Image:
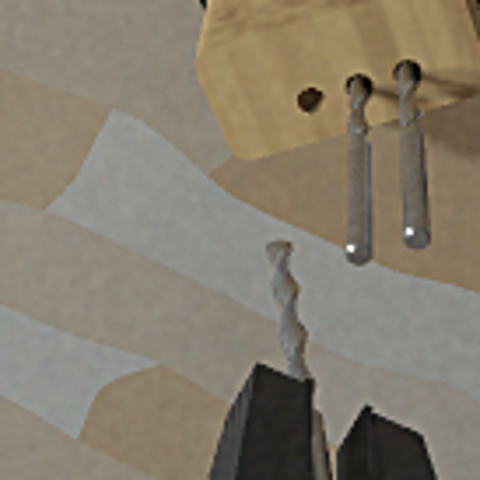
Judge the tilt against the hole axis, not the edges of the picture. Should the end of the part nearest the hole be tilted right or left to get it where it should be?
right
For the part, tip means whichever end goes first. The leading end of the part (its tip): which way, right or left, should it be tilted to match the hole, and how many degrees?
Right, 8°
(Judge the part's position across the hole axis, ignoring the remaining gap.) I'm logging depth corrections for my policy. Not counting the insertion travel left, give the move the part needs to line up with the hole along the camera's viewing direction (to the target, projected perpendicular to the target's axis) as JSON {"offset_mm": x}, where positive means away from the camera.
{"offset_mm": 2.2}
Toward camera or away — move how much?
2.2 mm away from the camera.
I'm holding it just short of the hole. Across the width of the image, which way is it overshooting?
To the left.
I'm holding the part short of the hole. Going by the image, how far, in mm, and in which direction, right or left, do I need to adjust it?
3.1 mm, right
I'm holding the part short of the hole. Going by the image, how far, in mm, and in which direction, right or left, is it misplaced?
3.1 mm, left
